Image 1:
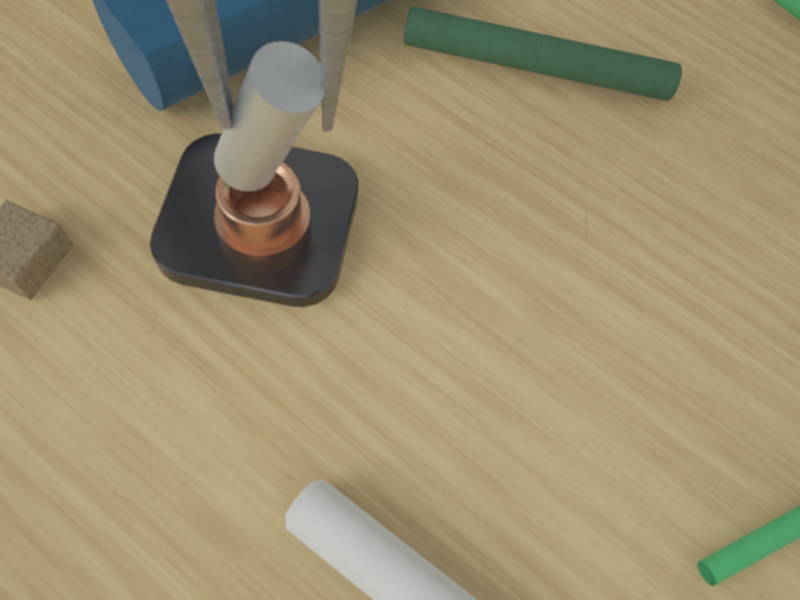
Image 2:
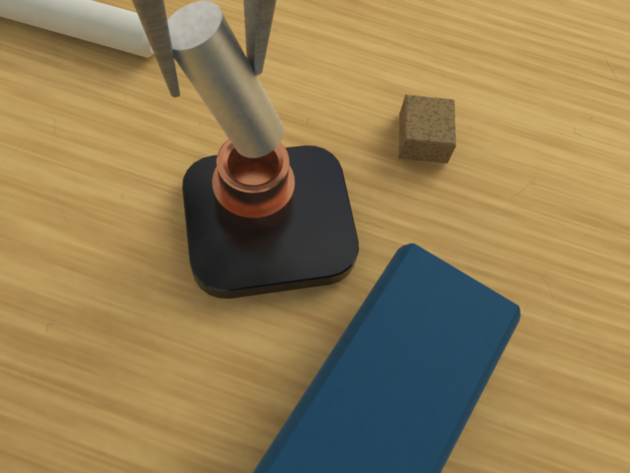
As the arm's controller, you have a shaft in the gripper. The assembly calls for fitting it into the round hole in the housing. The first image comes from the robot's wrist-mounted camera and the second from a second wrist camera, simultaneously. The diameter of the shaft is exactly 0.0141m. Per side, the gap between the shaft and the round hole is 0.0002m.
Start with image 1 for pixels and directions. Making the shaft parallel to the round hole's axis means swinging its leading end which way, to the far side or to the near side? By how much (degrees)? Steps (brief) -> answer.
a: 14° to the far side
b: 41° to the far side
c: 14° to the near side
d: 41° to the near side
Leading end at (245, 162)
30 mm back along its center line: (276, 101)
If it were straight, that would be at (228, 69)
The difference has a component of 30.2 px to the near side
At about 4.07 px/mm, that's 30.2 / 4.07 = 7.4 mm
Its tail end leans asin(7.4 / 30) = 14° that way, so its leading end points to the far side
So: c

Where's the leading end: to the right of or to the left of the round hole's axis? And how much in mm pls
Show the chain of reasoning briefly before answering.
Leading end at (245, 162), round hole at (258, 188)
Gap along the axis ≈ 10.9 mm
Pushed straight in, it lands at (250, 189)
Its miss has a component of 7.7 px left
Scale that way ≈ 4.17 px/mm
Offset = 7.7 / 4.17 = 1.8 mm
So: 1.8 mm left

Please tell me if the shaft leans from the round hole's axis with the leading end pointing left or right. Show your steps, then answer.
Leading end at (245, 162)
30 mm back along its center line: (276, 101)
If it were straight, that would be at (228, 69)
The difference has a component of 42.1 px right
At about 5.24 px/mm, that's 42.1 / 5.24 = 8.0 mm
Its tail end leans asin(8.0 / 30) = 15° that way, so its leading end points left
So: left
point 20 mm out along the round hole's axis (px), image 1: (249, 137)
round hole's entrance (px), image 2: (253, 160)
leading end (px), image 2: (259, 136)
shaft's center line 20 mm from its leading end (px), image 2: (228, 85)
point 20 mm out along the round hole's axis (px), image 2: (251, 117)
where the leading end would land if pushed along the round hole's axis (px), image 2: (259, 158)

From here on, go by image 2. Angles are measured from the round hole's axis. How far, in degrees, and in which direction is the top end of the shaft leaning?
21° to the left

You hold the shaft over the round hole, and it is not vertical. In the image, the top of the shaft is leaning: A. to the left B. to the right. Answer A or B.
A
